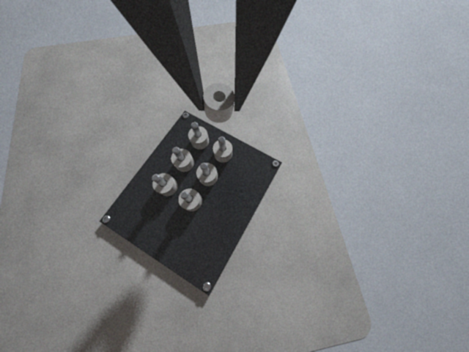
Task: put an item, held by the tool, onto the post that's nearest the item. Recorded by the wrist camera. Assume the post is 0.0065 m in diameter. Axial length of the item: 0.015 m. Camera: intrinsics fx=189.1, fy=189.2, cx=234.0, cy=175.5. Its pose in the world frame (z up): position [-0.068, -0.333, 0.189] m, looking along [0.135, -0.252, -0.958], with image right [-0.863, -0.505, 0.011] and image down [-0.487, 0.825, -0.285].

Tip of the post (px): [221, 139]
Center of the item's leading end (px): [218, 110]
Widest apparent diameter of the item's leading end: 28 px
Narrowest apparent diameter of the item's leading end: 24 px
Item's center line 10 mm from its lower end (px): [219, 101]
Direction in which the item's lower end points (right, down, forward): [-0.11, 0.24, 0.96]
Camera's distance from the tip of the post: 16.9 cm
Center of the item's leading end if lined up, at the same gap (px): [218, 110]
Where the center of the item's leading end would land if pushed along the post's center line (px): [221, 139]
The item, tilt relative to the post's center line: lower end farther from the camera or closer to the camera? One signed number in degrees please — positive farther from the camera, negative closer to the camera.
3.1
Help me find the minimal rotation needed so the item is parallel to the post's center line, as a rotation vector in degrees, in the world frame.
[-1, 6, 0]
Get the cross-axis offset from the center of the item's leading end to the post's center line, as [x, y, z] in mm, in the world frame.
[0.2, 0.1, 0.0]
